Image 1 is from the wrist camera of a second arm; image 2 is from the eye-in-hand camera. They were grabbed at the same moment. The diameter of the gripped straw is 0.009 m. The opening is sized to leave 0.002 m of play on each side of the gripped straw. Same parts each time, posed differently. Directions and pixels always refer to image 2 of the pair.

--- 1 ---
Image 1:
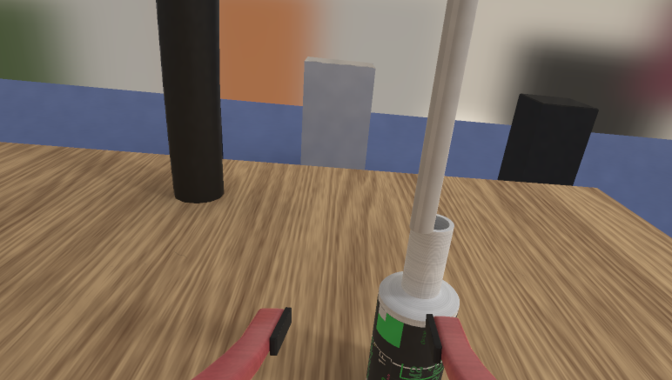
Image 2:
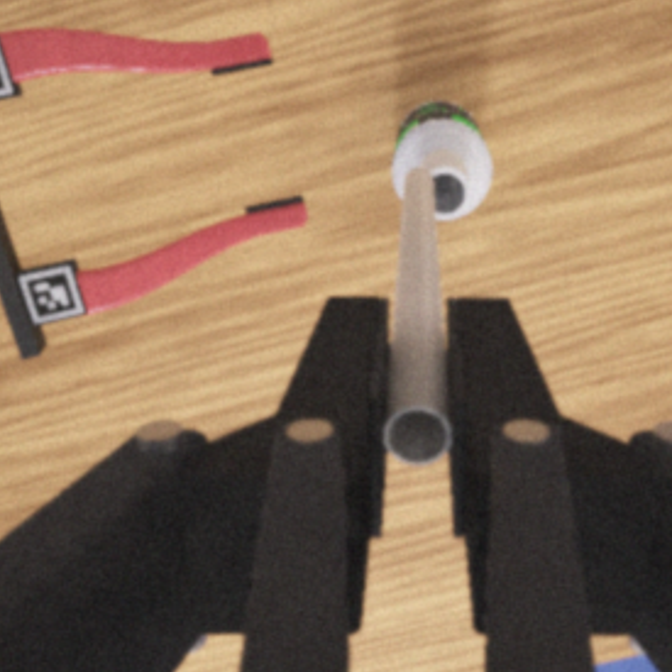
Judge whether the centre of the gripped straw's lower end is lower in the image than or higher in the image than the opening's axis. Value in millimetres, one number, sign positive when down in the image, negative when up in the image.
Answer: -4
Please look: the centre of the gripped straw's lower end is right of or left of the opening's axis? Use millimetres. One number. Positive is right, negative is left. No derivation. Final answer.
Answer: -8
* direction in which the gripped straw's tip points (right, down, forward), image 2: [0.00, -0.39, 0.92]

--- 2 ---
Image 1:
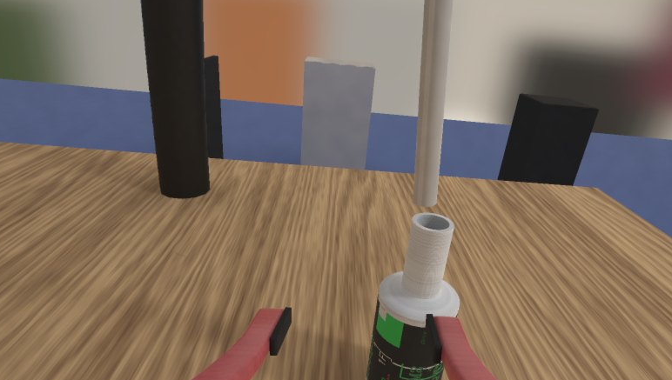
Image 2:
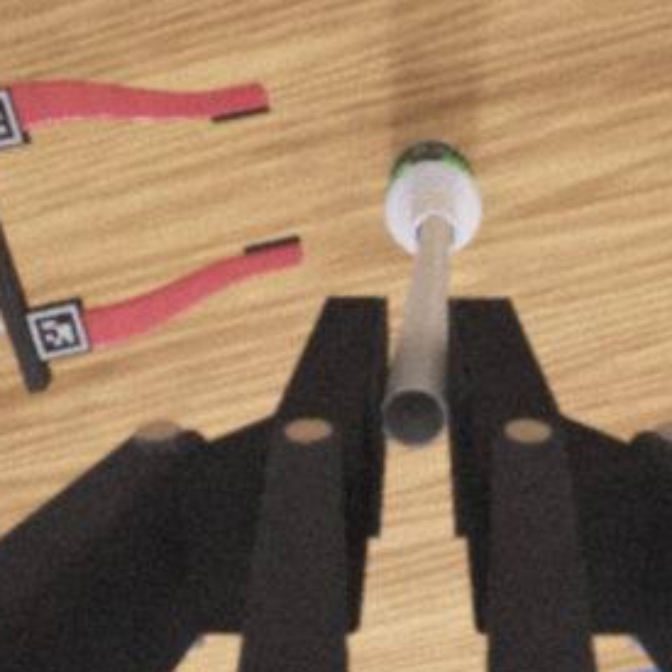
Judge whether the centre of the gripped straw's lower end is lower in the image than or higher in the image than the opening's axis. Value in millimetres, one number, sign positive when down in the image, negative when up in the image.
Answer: -5
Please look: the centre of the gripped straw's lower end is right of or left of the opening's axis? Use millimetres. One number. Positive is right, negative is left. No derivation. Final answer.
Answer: 0
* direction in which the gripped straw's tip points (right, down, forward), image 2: [0.04, -0.29, 0.95]

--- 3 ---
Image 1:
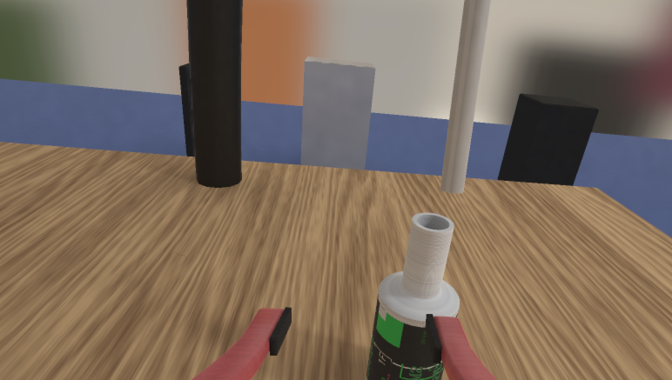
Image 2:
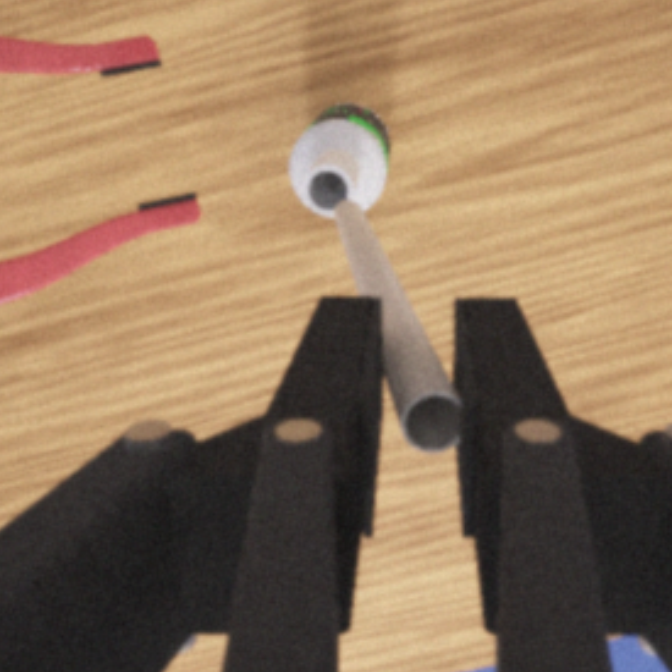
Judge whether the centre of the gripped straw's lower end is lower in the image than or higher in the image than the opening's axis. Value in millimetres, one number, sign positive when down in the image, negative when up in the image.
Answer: 5
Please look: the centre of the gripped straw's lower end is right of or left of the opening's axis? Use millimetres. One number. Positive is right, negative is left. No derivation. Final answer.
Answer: 7
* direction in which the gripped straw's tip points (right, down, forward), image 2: [-0.14, -0.32, 0.94]

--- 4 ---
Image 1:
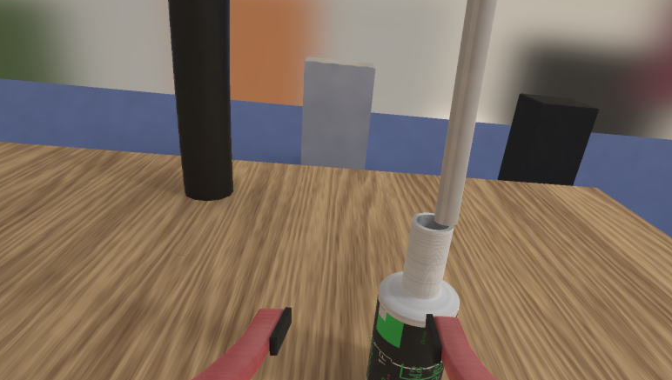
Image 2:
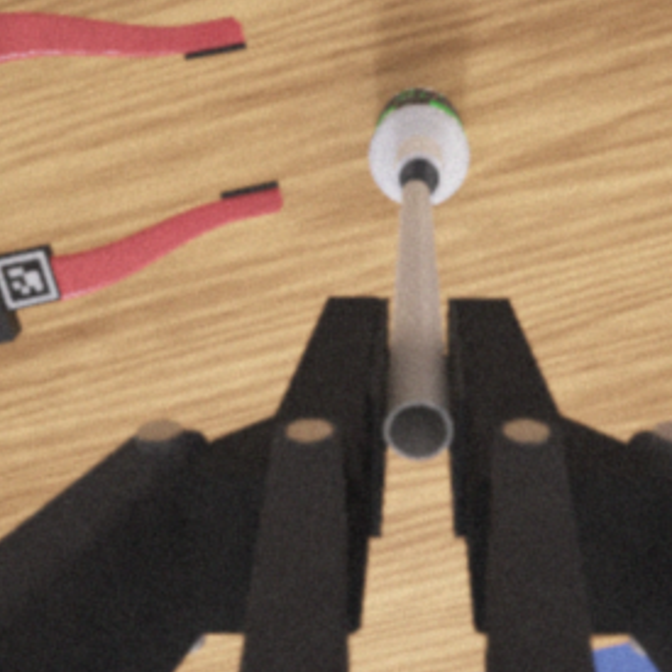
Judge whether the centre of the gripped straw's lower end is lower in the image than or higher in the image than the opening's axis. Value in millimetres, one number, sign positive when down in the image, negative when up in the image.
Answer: 5
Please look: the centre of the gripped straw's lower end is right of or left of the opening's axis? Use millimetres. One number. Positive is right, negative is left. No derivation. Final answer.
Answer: -1
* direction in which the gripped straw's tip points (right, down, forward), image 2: [0.00, -0.37, 0.93]
